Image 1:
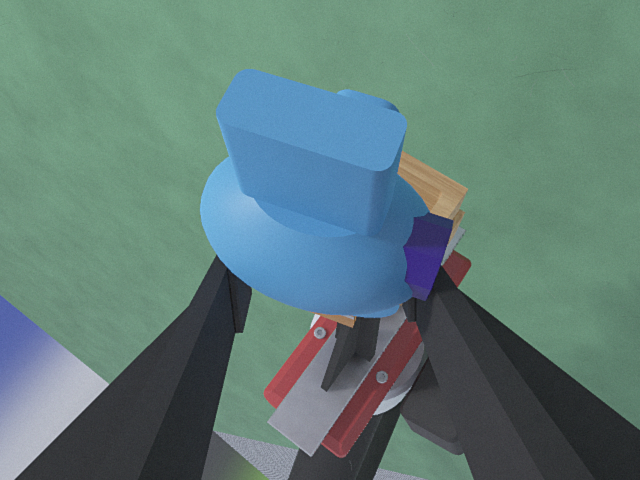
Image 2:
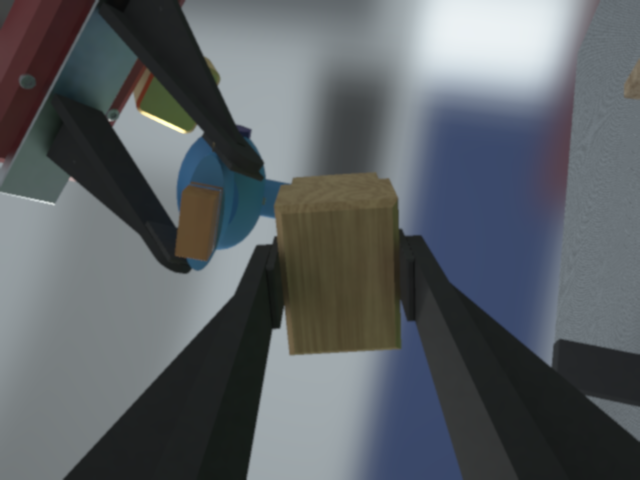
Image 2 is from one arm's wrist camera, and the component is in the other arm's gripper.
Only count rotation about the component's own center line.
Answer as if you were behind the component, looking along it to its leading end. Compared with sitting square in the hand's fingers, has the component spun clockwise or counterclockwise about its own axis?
clockwise
